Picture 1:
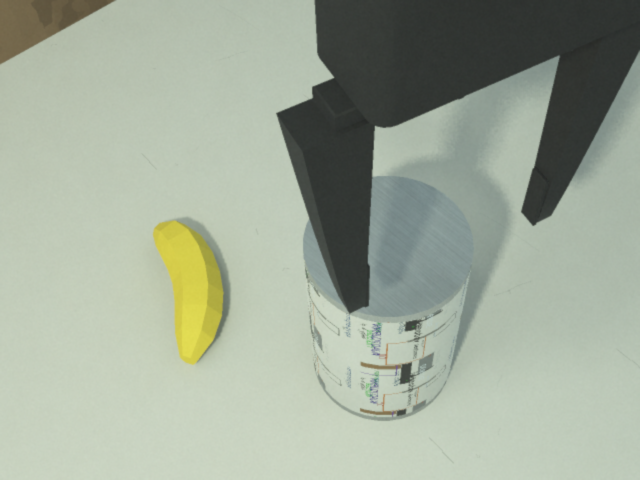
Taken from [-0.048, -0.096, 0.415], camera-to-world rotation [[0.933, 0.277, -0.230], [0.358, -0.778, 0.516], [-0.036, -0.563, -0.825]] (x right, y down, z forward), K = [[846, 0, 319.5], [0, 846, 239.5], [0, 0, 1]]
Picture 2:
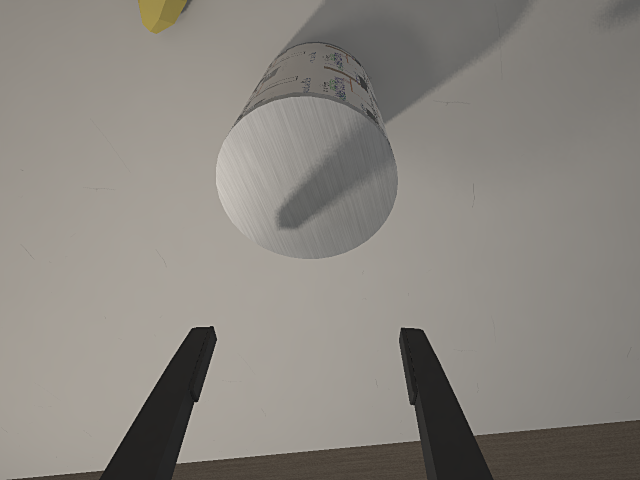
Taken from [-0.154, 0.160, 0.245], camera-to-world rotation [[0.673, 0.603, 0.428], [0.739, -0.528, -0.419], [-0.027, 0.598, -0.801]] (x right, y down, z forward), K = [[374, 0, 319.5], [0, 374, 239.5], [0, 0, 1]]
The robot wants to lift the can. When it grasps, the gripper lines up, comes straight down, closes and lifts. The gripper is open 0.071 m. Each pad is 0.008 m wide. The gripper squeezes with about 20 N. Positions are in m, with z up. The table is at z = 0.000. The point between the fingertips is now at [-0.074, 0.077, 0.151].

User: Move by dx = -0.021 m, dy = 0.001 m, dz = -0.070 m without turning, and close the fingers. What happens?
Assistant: A finger hits the can on the way in.

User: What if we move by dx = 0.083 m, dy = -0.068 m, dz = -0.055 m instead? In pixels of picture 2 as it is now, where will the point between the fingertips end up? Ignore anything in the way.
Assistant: [322, 371]

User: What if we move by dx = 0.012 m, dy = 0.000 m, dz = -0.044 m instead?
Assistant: [328, 273]

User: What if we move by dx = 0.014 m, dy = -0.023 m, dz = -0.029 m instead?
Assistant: [295, 320]

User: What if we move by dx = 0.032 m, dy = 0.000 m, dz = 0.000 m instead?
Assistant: [359, 370]

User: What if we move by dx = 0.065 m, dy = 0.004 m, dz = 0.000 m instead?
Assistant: [411, 400]

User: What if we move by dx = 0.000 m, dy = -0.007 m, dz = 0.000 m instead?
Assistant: [293, 340]

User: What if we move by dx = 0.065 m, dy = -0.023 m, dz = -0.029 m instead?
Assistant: [360, 368]

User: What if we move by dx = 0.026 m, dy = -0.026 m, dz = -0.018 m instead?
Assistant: [306, 353]
